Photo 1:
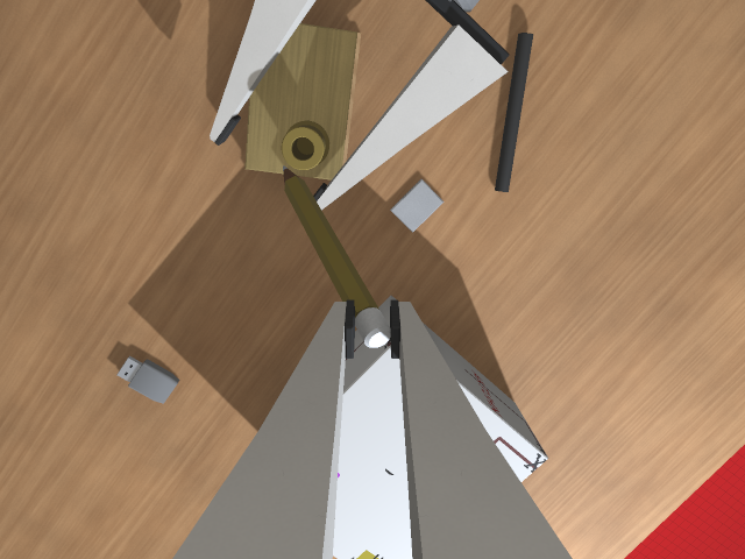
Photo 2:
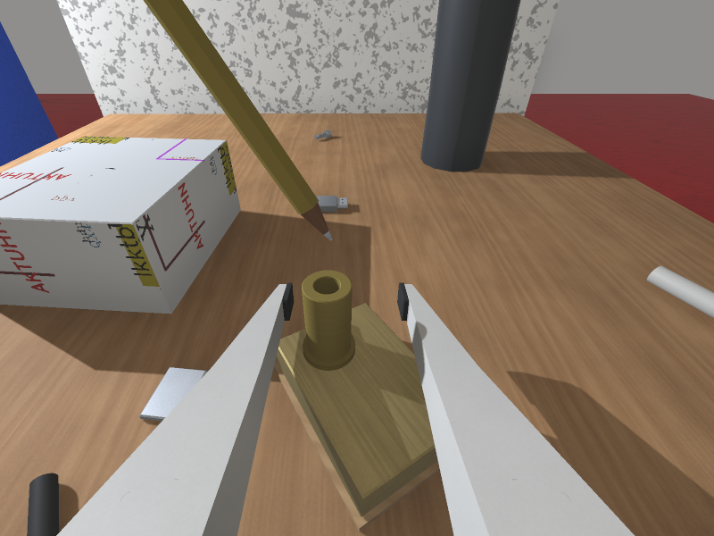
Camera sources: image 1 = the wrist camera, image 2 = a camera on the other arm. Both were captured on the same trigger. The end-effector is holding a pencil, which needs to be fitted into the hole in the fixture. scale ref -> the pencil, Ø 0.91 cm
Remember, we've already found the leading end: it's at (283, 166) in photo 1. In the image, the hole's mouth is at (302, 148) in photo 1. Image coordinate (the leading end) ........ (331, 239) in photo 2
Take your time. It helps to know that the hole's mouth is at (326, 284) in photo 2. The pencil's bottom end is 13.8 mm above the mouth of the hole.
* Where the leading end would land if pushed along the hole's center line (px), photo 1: (286, 163)
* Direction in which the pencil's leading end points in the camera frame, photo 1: [-0.39, -0.65, 0.65]
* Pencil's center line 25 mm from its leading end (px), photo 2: (291, 183)
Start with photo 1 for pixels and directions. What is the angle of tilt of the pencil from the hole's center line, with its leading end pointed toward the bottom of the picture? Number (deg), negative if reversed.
-25.0
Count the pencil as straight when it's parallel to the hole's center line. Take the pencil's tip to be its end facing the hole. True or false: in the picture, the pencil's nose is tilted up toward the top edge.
True
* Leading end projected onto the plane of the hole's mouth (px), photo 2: (332, 269)
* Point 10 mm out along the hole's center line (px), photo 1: (301, 150)
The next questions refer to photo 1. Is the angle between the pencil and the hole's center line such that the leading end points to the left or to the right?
Left
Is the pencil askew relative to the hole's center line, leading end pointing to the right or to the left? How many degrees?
Left, 20.0 deg
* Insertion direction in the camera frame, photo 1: [-0.06, -0.30, 0.95]
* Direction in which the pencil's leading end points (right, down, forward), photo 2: [0.53, 0.74, 0.43]
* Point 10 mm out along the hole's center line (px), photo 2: (326, 263)
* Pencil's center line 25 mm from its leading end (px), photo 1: (301, 199)
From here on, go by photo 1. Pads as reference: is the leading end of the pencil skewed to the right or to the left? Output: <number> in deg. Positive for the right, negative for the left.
-23.1
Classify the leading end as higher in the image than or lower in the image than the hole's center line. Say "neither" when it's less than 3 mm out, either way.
Lower
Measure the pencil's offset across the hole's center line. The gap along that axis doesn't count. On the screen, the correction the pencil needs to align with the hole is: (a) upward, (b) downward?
(a) upward
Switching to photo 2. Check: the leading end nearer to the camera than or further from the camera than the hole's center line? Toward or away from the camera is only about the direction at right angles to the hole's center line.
Further
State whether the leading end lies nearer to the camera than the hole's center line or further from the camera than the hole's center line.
Further
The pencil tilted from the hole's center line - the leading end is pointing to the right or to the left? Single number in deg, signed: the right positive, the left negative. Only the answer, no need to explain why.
31.6
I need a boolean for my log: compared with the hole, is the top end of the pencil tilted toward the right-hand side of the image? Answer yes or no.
no
